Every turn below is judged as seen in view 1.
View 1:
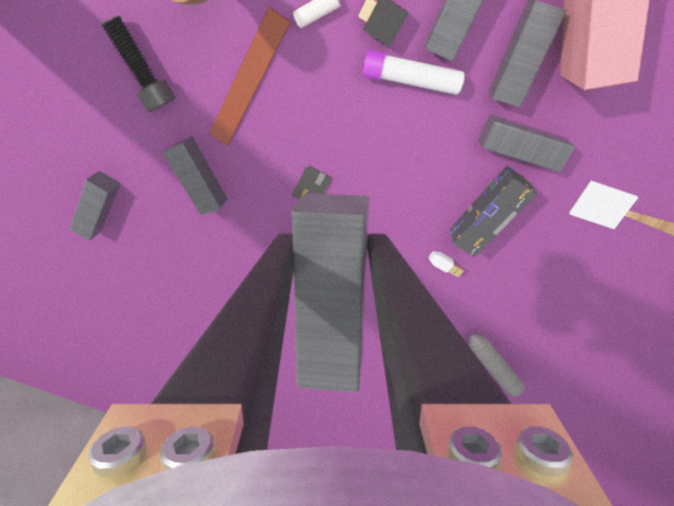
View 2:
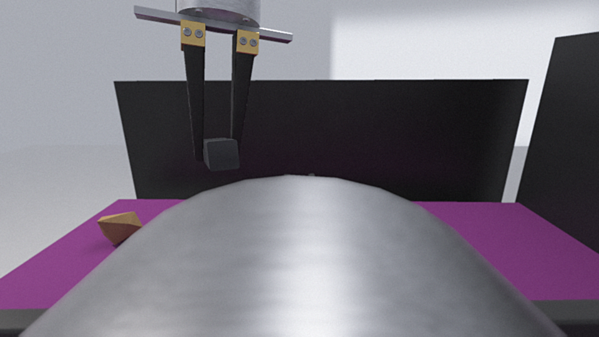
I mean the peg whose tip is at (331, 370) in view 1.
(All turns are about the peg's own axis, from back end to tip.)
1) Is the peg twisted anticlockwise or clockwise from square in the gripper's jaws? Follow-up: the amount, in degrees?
Clockwise, 7°
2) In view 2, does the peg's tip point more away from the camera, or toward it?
Toward
